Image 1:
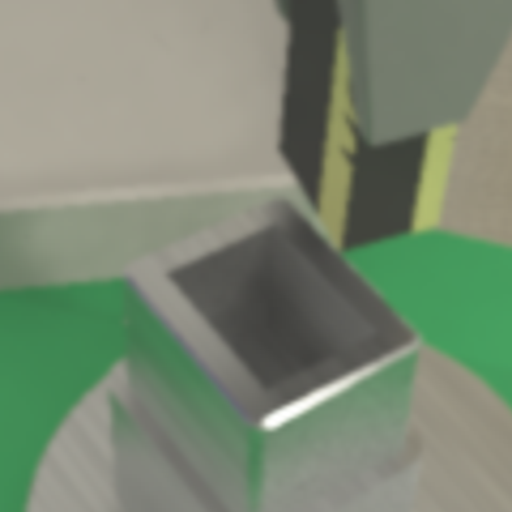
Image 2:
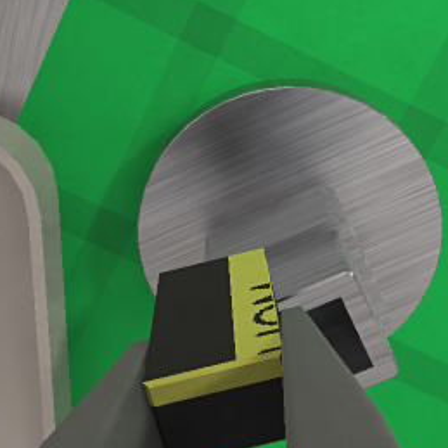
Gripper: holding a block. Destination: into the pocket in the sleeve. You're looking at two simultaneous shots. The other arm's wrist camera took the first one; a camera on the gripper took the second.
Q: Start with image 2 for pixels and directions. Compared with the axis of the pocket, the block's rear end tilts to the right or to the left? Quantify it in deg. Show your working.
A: Tip at x=220, y=292
30 mm back along its center line: x=224, y=405
If it were straight, that would be at x=215, y=409
The difference has a component of 10.0 px to the right
At about 8.55 px/mm, that's 10.0 / 8.55 = 1.2 mm
Its rear end leans asin(1.2 / 30) = 2° that way, so its tip points to the left
Final answer: right, 2 degrees
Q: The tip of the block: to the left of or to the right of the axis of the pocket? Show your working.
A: Tip at x=220, y=292, pocket at x=304, y=353
Gap along the axis ≈ 1.6 mm
Pushed straight in, it lands at x=220, y=288
Its miss has a component of 79.4 px to the left
Scale that way ≈ 6.28 px/mm
Offset = 79.4 / 6.28 = 12.6 mm
Final answer: left
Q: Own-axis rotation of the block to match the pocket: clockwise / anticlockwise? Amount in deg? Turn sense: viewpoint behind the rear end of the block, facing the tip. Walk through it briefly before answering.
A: Across its tip, its midline runs from x=172, y=304 to x=267, y=281
Matched to the pocket, that would run from x=175, y=312 to x=264, y=272
So it's rolled about 11° clockwise
Final answer: anticlockwise, 11 degrees
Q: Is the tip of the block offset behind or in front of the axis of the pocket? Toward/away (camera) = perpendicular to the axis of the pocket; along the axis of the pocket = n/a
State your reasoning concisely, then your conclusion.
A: Image 2: tip at x=220, y=292, pocket at x=304, y=353
Image 1: tip at x=356, y=190, pocket at x=270, y=302
Let g be the gap along the axis, d the offset away from image 2's camera, and s the offset to the right in image 2
s ≈ -12.6 mm
In image 2 it looks -10.9 mm out along the axis: 0.52 g + 0.85 d + 0.08 s = -10.9
In image 1 it looks 12.6 mm out along the axis: 0.67 g - 0.2 d - 0.71 s = 12.6
Solving: g = 1.7 mm, d = -12.7 mm
Final answer: in front
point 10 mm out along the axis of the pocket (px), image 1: x=274, y=233
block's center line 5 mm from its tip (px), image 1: x=360, y=157
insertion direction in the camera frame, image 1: [-0.10, 0.72, 0.69]
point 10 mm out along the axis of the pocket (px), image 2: x=310, y=389
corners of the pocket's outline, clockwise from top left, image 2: x=234, y=341, x=340, y=296, x=373, y=366, x=269, y=408
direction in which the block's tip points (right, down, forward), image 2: [-0.03, -0.23, 0.97]
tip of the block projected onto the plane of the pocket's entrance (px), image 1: x=355, y=200
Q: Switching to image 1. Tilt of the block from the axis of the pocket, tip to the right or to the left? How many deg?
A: left, 1 degree
